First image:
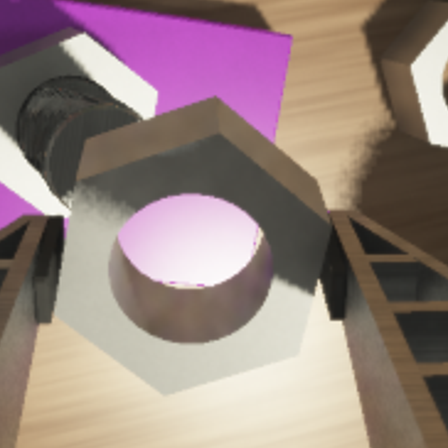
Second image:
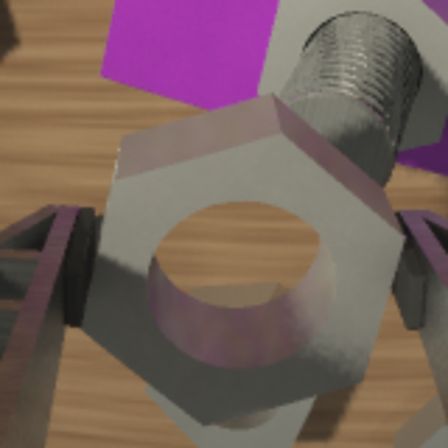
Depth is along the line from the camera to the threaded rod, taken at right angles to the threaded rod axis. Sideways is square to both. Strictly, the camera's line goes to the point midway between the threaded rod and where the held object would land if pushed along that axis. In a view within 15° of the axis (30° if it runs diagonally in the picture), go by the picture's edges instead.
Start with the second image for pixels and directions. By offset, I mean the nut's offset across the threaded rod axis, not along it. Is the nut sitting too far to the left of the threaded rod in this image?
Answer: Yes
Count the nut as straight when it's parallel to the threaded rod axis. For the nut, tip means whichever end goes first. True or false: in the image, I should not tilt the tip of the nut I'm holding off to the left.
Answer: True
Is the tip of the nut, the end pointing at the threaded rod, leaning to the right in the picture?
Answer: No
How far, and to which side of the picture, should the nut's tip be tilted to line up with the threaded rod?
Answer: 12° to the right
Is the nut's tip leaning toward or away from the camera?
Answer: It's leaning away from the camera.
